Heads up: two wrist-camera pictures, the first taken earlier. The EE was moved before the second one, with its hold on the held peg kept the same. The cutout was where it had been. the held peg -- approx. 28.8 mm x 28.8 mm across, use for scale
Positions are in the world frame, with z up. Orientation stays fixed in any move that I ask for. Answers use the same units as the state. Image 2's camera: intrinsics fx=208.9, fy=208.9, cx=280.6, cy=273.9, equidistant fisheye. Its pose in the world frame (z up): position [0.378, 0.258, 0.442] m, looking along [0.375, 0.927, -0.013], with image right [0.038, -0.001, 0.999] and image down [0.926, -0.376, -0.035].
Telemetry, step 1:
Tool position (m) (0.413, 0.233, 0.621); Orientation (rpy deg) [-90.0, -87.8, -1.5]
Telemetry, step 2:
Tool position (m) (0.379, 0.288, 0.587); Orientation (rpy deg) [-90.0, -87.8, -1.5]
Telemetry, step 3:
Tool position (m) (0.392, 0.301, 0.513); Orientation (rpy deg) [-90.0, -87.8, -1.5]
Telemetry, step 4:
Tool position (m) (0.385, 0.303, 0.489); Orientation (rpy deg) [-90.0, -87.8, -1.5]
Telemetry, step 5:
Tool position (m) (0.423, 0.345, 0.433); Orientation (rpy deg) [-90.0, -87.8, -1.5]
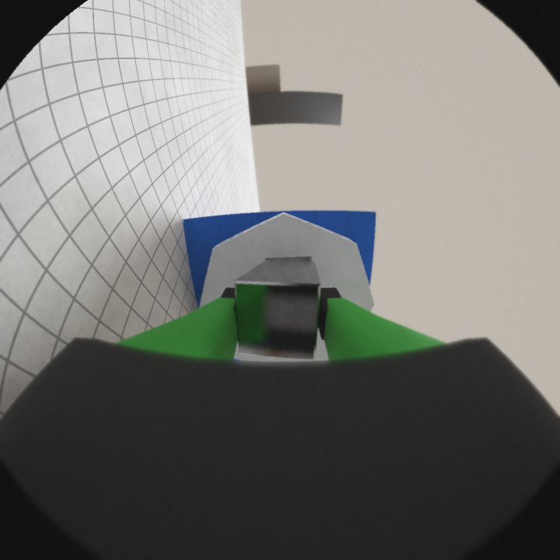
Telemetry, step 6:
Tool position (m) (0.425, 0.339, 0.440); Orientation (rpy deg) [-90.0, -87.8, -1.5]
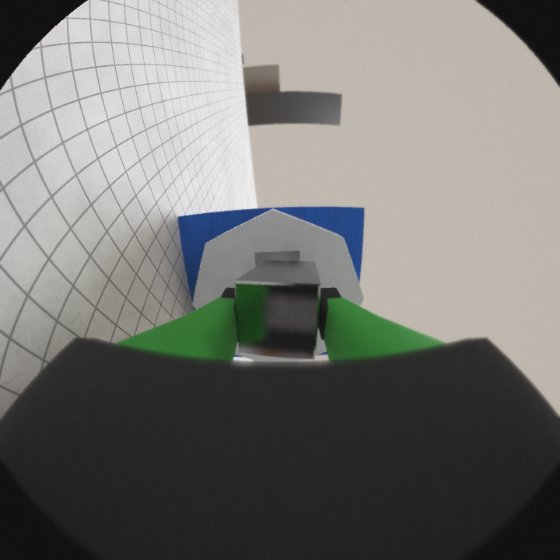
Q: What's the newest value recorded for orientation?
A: [-90.0, -87.8, -1.5]
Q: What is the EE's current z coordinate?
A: 0.440 m
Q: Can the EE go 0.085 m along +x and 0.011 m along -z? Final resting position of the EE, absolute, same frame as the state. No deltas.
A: (0.510, 0.339, 0.429)
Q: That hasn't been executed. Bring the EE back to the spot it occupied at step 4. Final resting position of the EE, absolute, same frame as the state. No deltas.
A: (0.385, 0.303, 0.489)
